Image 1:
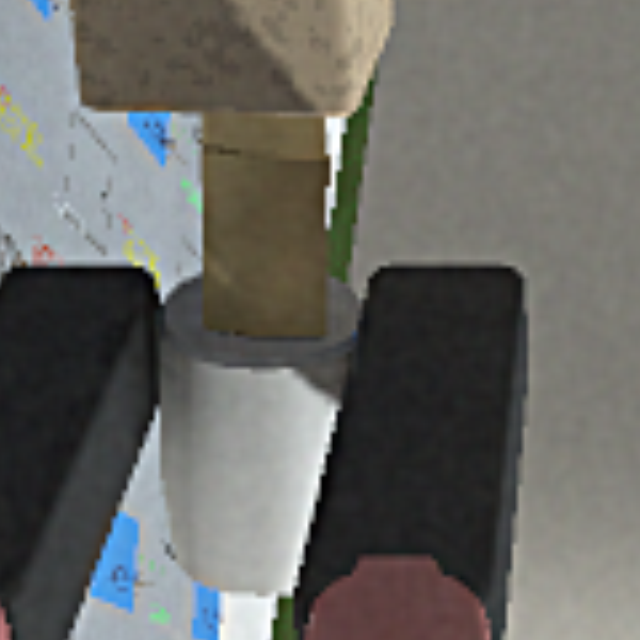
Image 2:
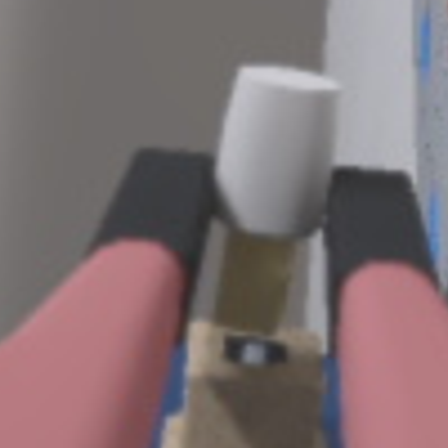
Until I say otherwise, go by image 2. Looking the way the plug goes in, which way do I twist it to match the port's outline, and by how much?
Counterclockwise, 11°

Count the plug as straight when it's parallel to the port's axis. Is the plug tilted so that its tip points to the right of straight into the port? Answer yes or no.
no

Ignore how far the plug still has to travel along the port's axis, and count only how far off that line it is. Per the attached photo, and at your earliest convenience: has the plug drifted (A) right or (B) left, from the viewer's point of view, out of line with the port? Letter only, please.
B
